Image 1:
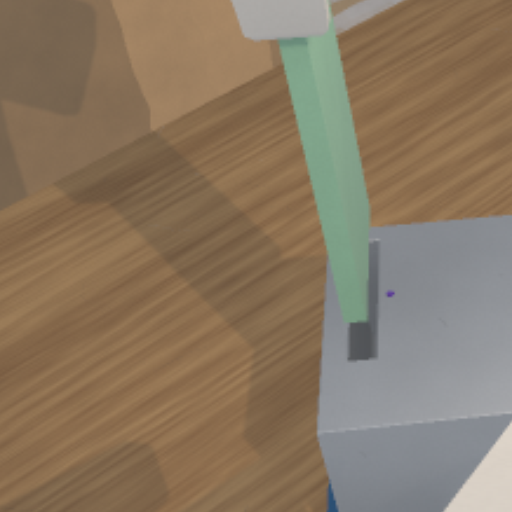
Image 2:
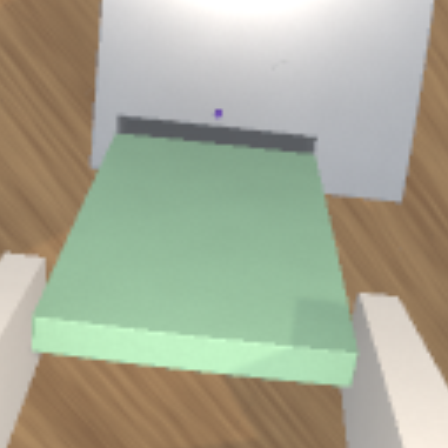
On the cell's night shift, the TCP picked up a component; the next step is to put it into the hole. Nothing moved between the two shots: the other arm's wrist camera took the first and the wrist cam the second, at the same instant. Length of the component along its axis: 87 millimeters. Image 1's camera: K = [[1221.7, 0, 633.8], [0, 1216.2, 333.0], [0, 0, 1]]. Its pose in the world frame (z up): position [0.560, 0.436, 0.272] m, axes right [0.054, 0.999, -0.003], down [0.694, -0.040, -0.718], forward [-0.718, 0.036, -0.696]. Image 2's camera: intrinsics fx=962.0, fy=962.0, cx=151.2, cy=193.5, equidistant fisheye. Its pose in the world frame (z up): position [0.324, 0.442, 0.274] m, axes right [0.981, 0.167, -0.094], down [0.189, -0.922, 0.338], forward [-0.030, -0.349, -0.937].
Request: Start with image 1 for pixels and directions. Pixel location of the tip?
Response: (357, 262)

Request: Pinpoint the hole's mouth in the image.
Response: (363, 296)

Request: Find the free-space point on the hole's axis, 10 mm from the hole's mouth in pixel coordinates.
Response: (357, 266)

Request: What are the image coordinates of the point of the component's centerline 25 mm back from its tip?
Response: (340, 181)

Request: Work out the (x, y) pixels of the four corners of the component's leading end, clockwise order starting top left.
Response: (349, 209), (369, 208), (367, 321), (344, 323)

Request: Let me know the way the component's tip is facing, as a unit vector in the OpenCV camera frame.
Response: [0.00, 0.72, 0.70]

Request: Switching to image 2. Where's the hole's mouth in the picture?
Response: (215, 141)

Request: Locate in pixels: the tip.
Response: (214, 155)

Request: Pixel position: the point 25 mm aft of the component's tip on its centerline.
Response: (210, 194)

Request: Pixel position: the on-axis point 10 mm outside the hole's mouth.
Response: (214, 154)

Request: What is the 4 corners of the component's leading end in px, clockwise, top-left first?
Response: (115, 132), (315, 154), (311, 177), (113, 156)

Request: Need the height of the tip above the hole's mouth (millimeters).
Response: 11.3 mm

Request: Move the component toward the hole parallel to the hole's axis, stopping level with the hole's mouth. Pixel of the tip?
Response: (215, 140)

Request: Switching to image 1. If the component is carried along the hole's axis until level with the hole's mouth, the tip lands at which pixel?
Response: (365, 296)
